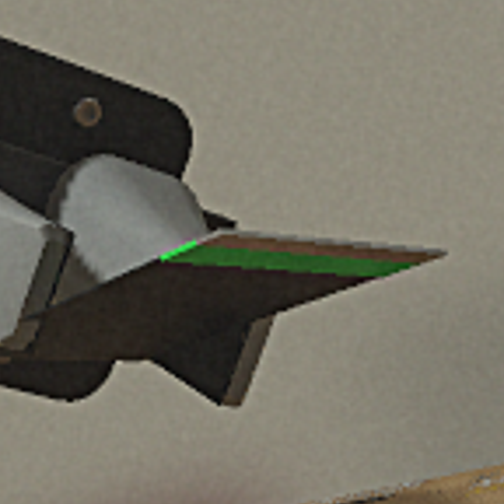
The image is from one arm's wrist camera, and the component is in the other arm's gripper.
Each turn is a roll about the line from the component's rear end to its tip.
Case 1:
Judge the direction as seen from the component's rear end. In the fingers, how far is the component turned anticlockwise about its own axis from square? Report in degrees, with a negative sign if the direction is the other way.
-13
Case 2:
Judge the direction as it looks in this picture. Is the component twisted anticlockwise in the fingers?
yes
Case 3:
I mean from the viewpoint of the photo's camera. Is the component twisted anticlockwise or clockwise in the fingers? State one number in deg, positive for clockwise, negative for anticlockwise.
-13
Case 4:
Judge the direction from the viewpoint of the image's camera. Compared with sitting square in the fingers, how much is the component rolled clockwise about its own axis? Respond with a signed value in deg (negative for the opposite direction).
-13
